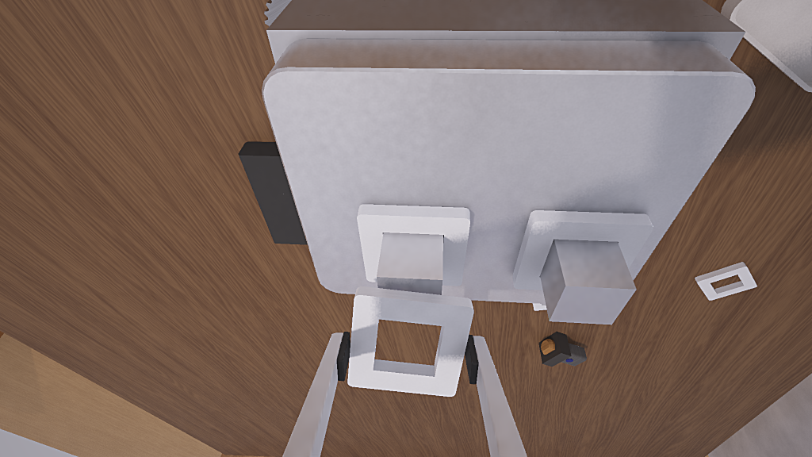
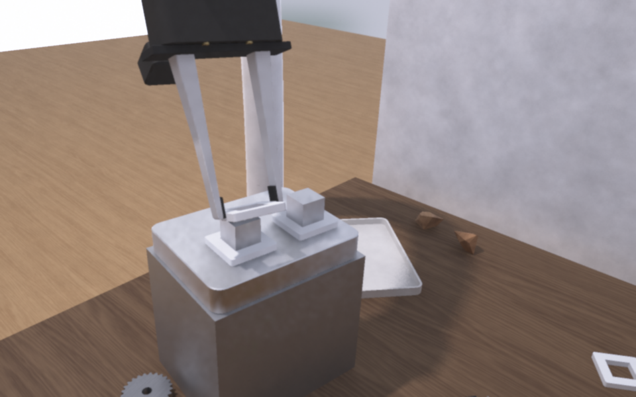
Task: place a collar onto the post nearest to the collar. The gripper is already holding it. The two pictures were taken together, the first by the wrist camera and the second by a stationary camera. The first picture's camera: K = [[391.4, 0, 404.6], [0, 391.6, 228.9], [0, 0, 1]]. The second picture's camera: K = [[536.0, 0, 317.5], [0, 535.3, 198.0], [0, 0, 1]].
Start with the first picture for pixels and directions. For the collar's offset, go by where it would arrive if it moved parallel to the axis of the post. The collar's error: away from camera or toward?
Away from the camera.

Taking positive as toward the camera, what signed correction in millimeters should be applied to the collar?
+14.9 mm

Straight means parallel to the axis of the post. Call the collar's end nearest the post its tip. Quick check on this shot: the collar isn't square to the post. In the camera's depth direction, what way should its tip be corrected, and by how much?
Toward the camera, 23°

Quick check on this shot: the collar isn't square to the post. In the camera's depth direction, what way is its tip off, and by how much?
Away from the camera, 23°

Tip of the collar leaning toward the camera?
No

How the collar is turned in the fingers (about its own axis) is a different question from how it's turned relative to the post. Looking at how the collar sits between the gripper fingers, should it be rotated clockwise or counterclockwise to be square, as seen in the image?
Counterclockwise

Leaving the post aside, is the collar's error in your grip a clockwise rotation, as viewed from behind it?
Yes

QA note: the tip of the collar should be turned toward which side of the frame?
Right

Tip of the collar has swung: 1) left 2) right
1

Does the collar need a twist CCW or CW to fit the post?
It needs a 7° twist CCW.
